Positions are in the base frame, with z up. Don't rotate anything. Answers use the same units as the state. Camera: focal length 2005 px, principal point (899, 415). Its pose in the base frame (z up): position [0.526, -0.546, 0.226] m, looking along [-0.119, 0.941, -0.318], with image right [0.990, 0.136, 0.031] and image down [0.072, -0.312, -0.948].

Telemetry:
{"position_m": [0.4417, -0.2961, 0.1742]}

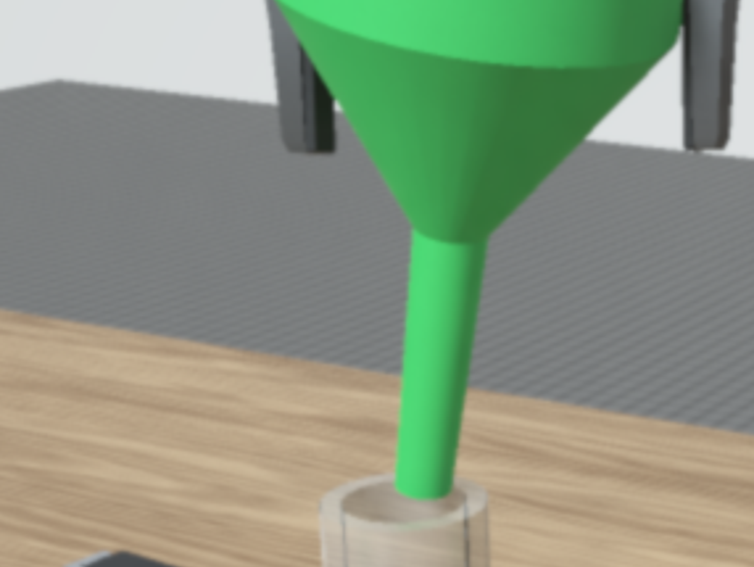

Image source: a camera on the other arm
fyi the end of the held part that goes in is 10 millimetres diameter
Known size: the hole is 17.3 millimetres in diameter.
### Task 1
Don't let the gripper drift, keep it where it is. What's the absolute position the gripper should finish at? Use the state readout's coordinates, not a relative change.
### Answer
[0.4417, -0.2961, 0.1742]
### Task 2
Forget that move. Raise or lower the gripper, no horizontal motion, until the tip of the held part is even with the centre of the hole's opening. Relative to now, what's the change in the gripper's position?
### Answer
[0.0000, 0.0000, -0.0020]
